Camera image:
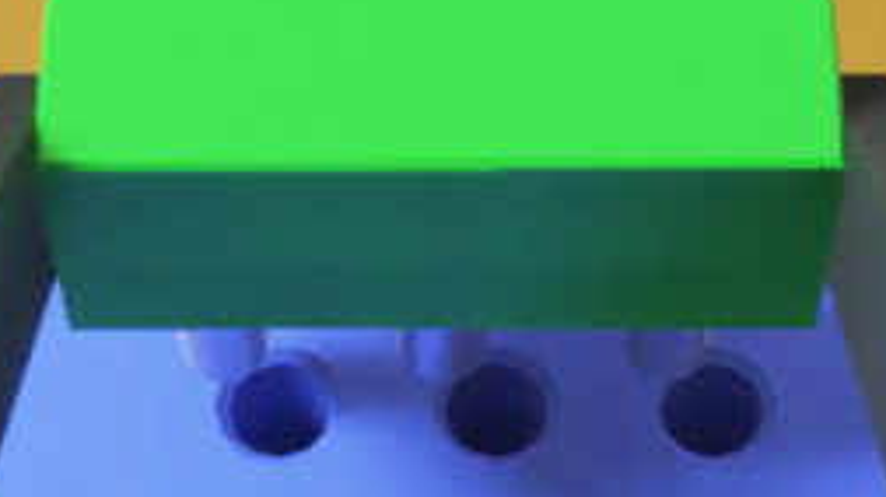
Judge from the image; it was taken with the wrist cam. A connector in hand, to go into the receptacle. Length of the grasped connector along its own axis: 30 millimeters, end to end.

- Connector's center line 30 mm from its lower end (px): (440, 49)
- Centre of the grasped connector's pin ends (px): (444, 342)
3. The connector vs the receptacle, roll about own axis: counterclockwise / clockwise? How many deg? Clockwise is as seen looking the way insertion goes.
0 degrees
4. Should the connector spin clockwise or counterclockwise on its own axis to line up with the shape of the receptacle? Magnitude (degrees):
0 degrees
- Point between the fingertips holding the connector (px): (441, 150)
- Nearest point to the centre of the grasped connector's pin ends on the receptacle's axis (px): (497, 364)
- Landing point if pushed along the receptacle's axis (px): (444, 382)
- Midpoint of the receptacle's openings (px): (496, 404)
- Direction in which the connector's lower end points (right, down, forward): [0.01, 0.56, 0.83]
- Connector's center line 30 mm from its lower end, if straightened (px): (443, 48)
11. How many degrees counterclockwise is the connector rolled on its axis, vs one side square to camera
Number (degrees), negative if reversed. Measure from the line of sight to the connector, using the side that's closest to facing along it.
-1
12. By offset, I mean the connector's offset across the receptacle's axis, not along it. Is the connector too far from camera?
Yes
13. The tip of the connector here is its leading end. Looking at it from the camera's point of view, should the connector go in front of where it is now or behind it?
front
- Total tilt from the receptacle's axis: 0 degrees
